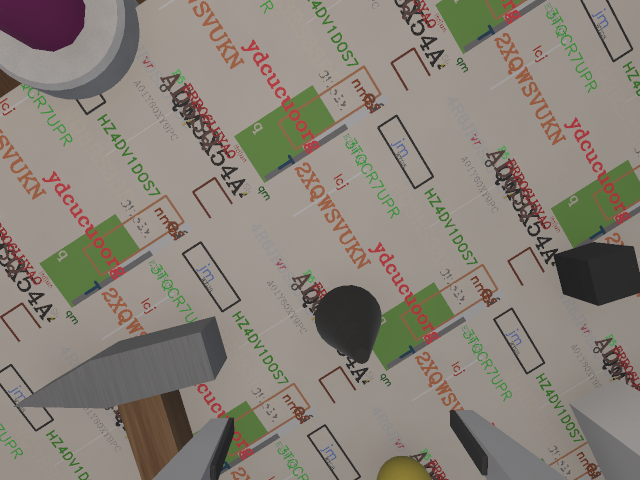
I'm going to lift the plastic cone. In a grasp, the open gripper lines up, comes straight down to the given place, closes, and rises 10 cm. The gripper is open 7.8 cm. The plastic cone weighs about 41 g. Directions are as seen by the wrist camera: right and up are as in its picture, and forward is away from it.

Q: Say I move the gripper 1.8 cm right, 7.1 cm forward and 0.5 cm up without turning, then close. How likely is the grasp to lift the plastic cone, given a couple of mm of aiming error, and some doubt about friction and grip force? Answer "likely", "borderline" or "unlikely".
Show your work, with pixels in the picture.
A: Open fingertips: (297, 346) and (433, 343)
Their height above the table: 4.8 cm
Way in: clear.
The fingers overlap it by 1.6 cm from their tips.
Width at the pads: 1.7 cm
Once gripped, the pads press on it about 15° from head-on.
Weight: about 41 g
Center of mass: (351, 327), 0.0 cm horizontally from the middle of where it's gripped
The pads can hold that.
Answer: likely
